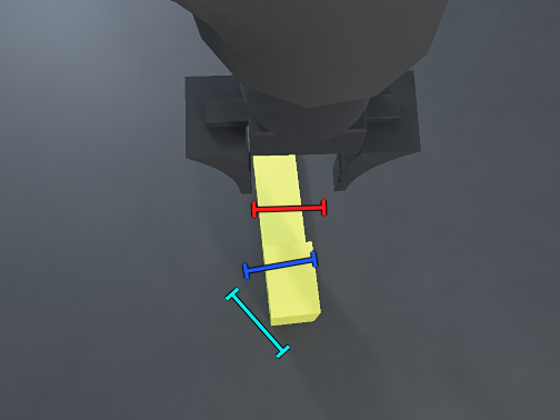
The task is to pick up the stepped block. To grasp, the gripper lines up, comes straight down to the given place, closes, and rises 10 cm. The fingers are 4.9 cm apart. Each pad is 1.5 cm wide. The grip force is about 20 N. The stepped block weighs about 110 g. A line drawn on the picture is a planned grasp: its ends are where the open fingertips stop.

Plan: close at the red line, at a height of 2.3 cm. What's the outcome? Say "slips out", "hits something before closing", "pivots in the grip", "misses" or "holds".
misses
